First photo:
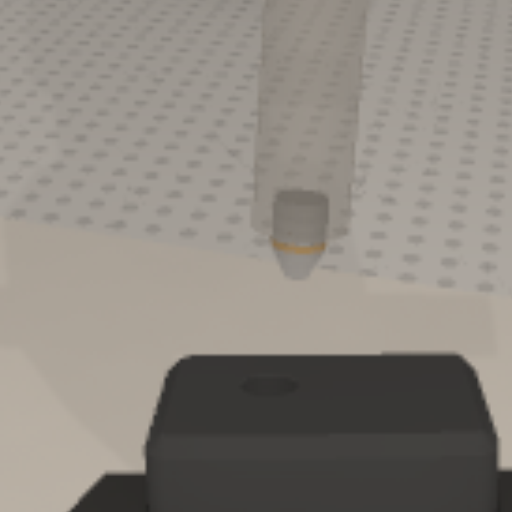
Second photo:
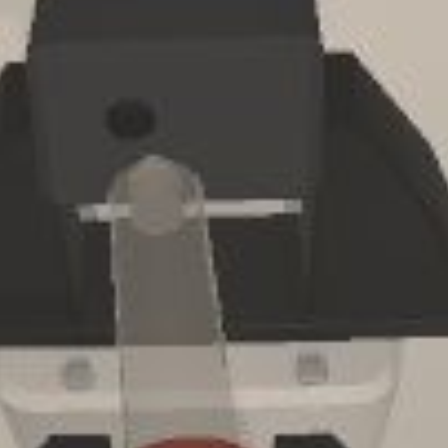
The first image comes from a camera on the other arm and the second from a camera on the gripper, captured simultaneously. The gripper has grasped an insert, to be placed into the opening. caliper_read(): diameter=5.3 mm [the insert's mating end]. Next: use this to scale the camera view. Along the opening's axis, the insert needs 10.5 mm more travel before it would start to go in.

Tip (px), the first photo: (296, 276)
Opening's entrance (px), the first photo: (269, 384)
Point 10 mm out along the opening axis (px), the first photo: (266, 288)
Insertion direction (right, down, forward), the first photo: [0.01, 0.96, 0.27]
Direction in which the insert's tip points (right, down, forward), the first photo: [-0.07, 0.95, 0.31]
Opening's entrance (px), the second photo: (130, 121)
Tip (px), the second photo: (152, 164)
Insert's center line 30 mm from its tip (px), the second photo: (175, 383)
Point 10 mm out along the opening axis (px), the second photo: (126, 177)
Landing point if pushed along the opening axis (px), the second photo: (154, 104)
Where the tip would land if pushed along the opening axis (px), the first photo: (298, 376)

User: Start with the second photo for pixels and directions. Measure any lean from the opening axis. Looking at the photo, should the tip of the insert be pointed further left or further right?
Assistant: It should be pointed further right.

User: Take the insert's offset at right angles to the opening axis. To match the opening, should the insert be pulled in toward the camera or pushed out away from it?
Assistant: Pushed out

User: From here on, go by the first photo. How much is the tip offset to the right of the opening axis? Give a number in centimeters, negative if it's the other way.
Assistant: 0.3

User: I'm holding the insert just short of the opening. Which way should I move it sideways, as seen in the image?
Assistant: Left.
